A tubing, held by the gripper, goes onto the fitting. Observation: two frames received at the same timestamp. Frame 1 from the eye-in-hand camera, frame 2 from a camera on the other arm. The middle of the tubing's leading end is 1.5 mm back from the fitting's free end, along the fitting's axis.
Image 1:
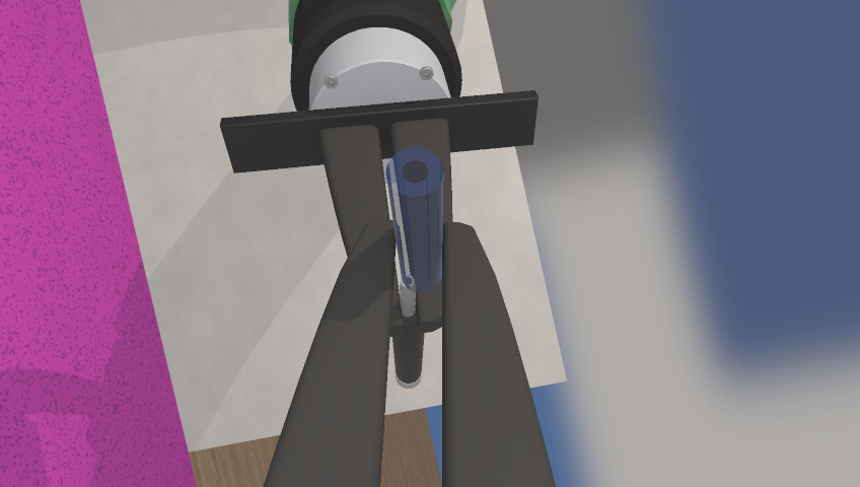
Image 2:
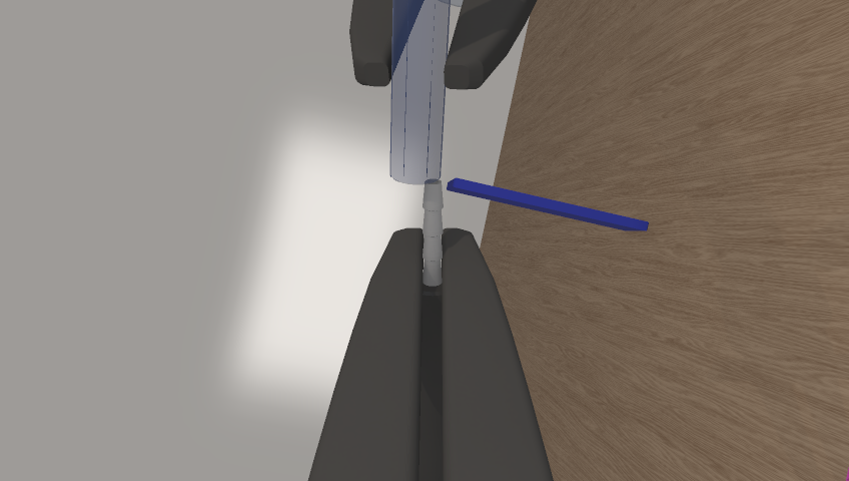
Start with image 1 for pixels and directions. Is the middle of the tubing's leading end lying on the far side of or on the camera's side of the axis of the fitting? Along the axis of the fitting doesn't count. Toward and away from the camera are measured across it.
far side

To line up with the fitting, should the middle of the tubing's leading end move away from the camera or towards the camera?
towards

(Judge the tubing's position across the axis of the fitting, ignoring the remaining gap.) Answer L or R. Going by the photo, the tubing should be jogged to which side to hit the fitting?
L

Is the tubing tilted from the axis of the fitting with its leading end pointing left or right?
right

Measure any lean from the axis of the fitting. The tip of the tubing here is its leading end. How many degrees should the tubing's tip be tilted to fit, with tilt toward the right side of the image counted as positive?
-2°
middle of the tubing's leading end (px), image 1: (421, 274)
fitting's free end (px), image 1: (407, 281)
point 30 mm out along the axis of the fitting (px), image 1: (407, 230)
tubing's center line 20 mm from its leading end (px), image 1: (419, 240)
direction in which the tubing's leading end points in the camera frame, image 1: [0.01, 0.41, 0.91]
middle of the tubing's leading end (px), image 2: (415, 176)
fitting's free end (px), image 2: (433, 181)
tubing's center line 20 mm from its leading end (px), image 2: (419, 74)
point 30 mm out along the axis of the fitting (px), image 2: (434, 25)
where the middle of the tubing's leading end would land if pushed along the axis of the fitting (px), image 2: (415, 183)
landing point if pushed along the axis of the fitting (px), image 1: (421, 276)
